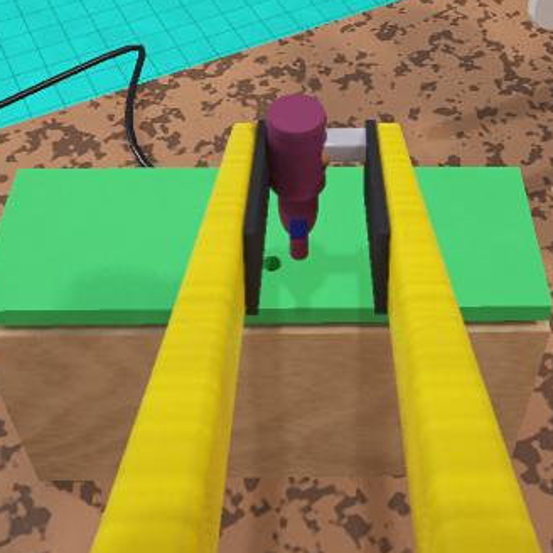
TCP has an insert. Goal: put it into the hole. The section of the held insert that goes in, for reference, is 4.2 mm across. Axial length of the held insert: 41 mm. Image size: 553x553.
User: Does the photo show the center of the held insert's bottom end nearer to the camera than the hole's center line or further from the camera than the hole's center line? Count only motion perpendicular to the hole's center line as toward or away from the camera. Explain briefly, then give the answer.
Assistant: Tip at (299,253), hole at (271,263)
Gap along the axis ≈ 26.2 mm
Pushed straight in, it lands at (300,323)
Its miss has a component of 61.0 px nearer to the camera
Scale that way ≈ 3.45 px/mm
Offset = 61.0 / 3.45 = 17.7 mm
=> nearer

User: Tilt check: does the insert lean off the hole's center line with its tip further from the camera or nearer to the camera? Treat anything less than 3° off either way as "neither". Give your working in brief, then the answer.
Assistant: If it were straight, the insert would be seen about 38° from end-on
It's seen about 38° from end-on
Its back end leans 38 - 38 = 0°
=> neither

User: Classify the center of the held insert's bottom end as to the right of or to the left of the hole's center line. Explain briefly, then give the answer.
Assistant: Tip at (299,253), hole at (271,263)
Gap along the axis ≈ 26.2 mm
Pushed straight in, it lands at (300,323)
Its miss has a component of 26.3 px to the right
Scale that way ≈ 4.15 px/mm
Offset = 26.3 / 4.15 = 6.3 mm
=> right

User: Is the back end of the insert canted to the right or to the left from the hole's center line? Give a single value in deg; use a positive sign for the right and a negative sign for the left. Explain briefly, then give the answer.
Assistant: Tip at (299,253)
30 mm back along its center line: (297,155)
If it were straight, that would be at (297,155)
The difference has a component of 0.0 px to the left
At about 5.21 px/mm, that's 0.0 / 5.21 = 0.0 mm
Its back end leans asin(0.0 / 30) = 0° that way
=> 0
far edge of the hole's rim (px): (271,255)
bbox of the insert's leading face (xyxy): [289, 245, 308, 260]
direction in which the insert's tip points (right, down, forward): [-0.02, 0.75, 0.66]
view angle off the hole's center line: 37°
